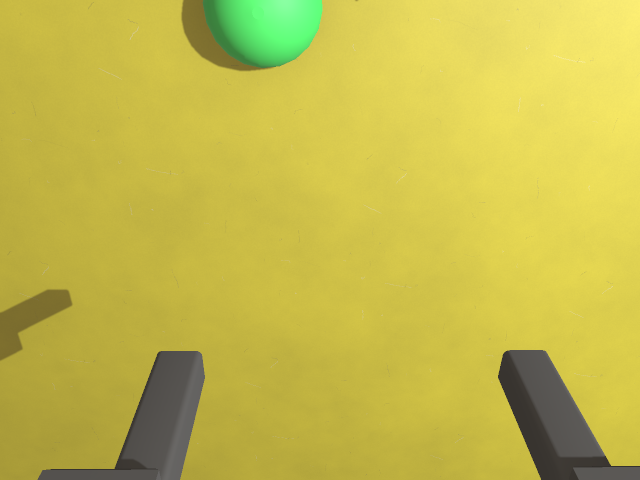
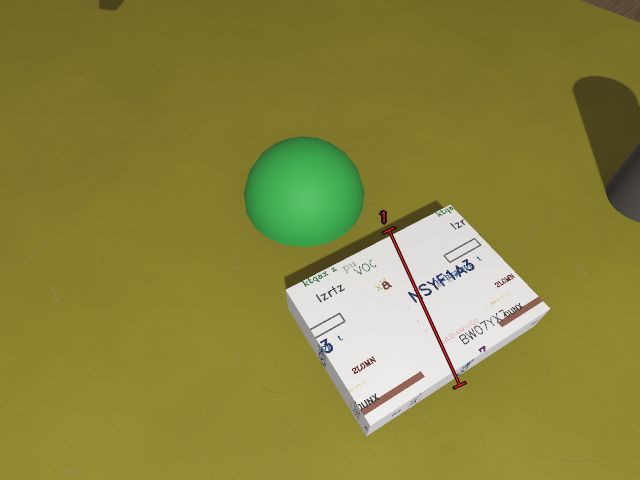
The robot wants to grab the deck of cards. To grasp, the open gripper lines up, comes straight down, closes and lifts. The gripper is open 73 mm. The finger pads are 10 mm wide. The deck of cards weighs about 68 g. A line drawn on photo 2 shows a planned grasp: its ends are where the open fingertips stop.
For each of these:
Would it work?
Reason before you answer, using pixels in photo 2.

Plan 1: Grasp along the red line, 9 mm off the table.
Open fingertips: (389, 230) and (459, 385)
Way in: clear.
The fingers overlap it by 8 mm from their tips.
Width at the pads: 63 mm
Once gripped, the pads press on it about 15° from head-on.
Weight: about 68 g
Center of mass: (412, 308), 5 mm horizontally from the middle of where it's gripped
The pads can hold that.
Answer: Yes
